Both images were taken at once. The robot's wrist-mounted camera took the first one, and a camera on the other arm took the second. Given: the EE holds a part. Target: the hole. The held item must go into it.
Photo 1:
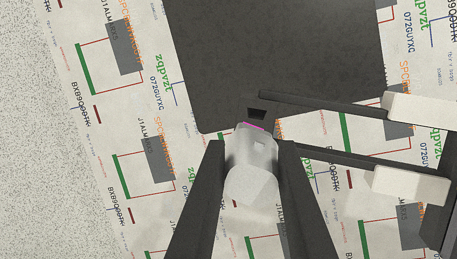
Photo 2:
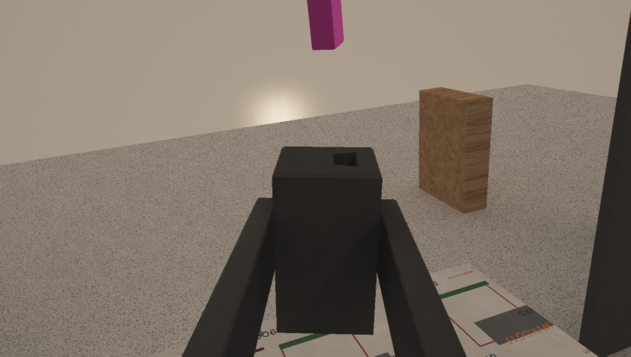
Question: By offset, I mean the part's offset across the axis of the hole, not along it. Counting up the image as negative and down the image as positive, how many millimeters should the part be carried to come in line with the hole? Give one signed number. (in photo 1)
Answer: -4.7 mm
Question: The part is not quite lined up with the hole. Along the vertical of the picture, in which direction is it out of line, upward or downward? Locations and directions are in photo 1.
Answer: Downward
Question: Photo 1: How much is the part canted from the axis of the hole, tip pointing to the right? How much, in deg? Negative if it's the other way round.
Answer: -3
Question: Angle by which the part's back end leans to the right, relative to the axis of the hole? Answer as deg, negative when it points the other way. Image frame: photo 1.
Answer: 3
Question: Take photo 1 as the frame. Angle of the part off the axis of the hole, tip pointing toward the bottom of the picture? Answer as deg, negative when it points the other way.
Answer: -7
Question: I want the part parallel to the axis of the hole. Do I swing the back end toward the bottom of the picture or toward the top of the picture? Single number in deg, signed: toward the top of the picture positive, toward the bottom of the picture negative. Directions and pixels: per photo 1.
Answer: 7
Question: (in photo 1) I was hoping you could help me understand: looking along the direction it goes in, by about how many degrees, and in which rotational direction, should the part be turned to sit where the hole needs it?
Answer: 12° counterclockwise
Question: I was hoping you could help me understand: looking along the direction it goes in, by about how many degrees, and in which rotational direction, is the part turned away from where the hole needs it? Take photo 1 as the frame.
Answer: 12° clockwise
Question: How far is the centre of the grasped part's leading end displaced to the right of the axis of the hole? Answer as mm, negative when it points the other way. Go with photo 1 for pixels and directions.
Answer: -1.1
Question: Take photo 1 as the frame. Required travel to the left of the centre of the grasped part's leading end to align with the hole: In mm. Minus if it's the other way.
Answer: -1.1
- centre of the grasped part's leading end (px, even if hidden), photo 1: (251, 129)
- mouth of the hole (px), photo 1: (256, 114)
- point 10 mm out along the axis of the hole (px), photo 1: (255, 116)
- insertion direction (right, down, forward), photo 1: [0.13, -0.17, 0.98]
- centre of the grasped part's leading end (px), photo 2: (328, 46)
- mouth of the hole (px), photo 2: (345, 159)
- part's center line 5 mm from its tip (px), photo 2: (326, 24)
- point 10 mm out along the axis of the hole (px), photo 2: (346, 121)
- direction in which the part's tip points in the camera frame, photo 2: [0.10, 0.90, 0.41]
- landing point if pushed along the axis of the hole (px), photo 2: (326, 158)
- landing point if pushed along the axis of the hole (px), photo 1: (254, 121)
